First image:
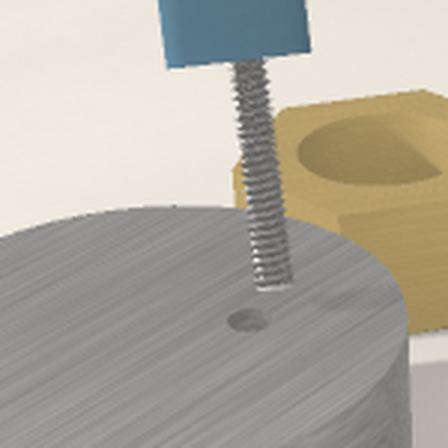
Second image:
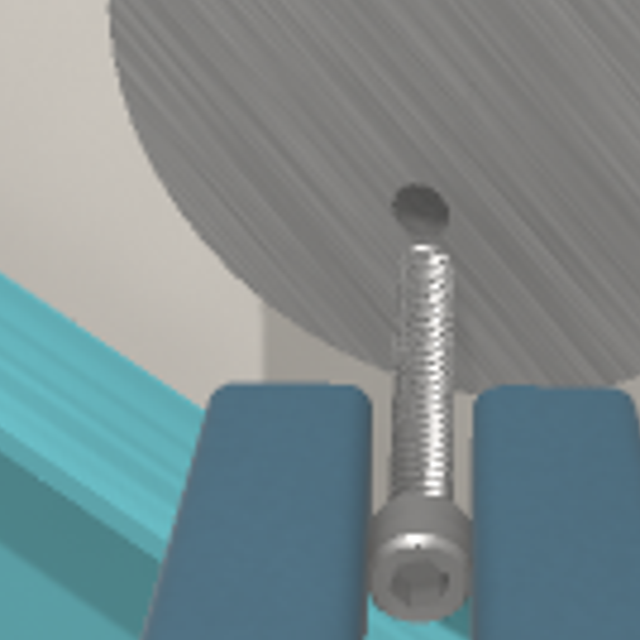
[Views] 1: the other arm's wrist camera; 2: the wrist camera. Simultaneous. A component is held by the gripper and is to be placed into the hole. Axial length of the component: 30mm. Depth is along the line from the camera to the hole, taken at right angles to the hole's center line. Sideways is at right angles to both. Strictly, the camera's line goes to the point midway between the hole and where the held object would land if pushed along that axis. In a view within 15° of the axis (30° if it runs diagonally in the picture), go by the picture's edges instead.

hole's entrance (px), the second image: (421, 211)
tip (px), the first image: (275, 288)
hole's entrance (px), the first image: (250, 319)
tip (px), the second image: (425, 266)
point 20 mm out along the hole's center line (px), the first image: (234, 126)
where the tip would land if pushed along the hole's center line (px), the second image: (437, 246)
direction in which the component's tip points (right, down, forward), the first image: [0.11, 0.99, 0.12]
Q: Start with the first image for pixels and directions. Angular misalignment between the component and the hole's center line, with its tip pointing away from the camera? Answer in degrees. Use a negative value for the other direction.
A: -20
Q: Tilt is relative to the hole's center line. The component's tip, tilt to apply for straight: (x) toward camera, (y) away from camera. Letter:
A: y
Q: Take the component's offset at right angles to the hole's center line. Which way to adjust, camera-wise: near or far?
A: Near.
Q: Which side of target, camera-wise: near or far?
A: Far.
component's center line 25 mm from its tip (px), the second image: (420, 521)
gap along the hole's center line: 2.5 mm
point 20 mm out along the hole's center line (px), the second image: (307, 392)
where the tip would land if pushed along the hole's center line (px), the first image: (277, 310)
